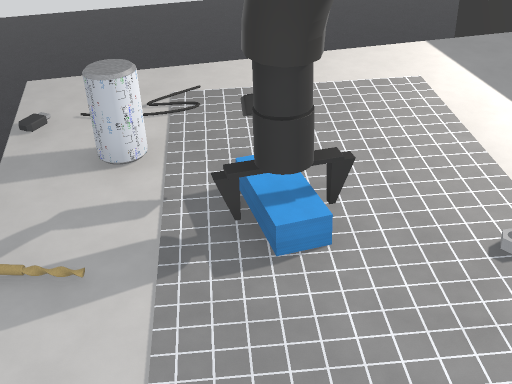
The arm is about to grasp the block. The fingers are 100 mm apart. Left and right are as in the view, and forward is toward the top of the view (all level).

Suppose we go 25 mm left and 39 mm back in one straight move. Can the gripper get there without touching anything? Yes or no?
No
